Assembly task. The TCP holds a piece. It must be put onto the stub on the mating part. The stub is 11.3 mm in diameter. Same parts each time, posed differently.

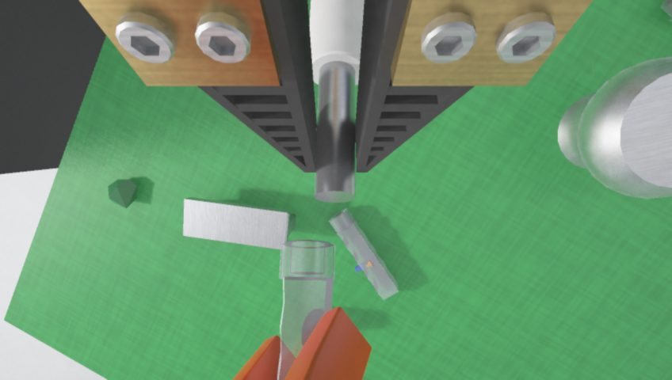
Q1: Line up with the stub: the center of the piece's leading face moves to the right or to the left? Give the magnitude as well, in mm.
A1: 7.8 mm right
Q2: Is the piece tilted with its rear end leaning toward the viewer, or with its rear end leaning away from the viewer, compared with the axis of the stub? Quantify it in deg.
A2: 1.5 deg toward
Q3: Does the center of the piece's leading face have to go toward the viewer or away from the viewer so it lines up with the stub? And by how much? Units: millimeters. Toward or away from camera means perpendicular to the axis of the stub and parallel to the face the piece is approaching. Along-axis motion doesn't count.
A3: 29.8 mm toward
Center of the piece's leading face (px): (308, 244)
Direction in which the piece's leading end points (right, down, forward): [0.01, -0.95, 0.33]

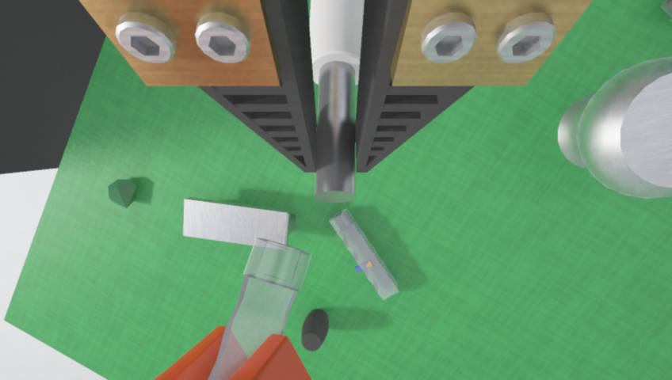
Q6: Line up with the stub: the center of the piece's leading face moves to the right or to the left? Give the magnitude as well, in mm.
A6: 14.3 mm right
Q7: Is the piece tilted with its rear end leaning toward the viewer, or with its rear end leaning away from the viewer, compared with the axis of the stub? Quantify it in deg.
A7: 2.5 deg away
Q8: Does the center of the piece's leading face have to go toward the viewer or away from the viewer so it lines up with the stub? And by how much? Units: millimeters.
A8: 21.7 mm toward
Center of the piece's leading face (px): (284, 246)
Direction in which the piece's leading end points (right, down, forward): [0.28, -0.92, 0.27]

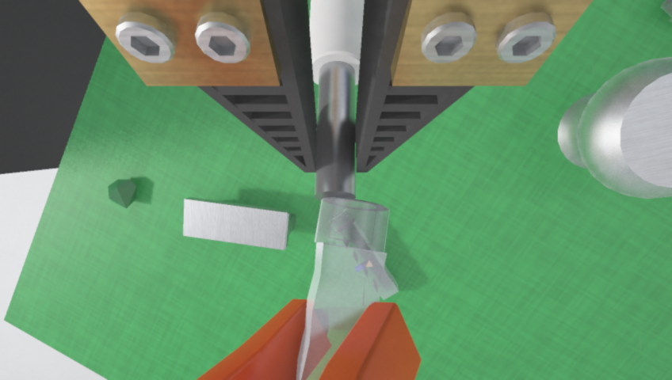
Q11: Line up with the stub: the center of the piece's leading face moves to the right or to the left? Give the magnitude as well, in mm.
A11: 5.5 mm left
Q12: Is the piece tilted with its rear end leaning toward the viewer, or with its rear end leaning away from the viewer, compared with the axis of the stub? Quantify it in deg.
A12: 6.6 deg away
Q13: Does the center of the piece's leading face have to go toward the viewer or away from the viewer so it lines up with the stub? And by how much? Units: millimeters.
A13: 0.2 mm toward
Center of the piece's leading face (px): (355, 204)
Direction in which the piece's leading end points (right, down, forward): [0.16, -0.97, 0.18]

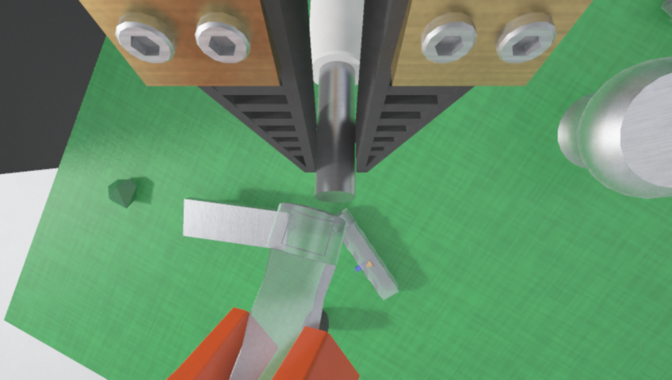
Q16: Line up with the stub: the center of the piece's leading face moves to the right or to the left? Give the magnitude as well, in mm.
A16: 5.6 mm right
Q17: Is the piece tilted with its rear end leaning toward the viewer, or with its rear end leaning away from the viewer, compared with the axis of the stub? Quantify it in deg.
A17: 4.4 deg away
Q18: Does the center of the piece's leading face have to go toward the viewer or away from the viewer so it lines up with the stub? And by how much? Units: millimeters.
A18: 0.9 mm away
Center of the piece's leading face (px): (313, 213)
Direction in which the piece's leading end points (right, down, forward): [0.26, -0.94, 0.23]

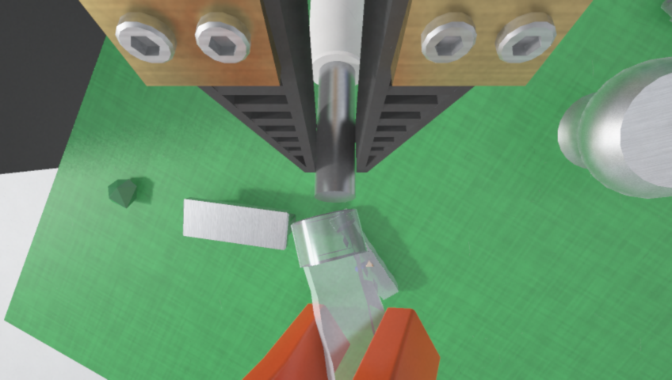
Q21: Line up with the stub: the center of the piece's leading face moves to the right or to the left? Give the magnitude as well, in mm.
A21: 2.9 mm right
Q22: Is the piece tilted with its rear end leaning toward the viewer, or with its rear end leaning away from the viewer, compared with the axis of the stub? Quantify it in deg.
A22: 7.9 deg away
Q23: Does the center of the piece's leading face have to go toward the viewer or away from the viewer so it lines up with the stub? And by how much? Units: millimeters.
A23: 2.6 mm toward
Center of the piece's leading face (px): (323, 217)
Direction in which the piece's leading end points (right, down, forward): [-0.24, -0.96, 0.16]

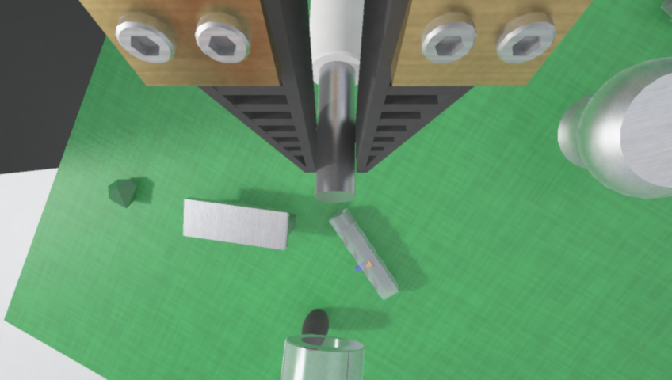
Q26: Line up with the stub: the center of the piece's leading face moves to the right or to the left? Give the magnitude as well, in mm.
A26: 1.7 mm right
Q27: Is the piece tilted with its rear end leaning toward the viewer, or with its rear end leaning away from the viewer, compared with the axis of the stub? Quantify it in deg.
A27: 2.0 deg away
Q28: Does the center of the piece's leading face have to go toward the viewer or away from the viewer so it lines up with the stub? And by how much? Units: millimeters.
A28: 1.9 mm away
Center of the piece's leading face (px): (325, 341)
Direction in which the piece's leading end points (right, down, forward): [0.09, -0.96, 0.27]
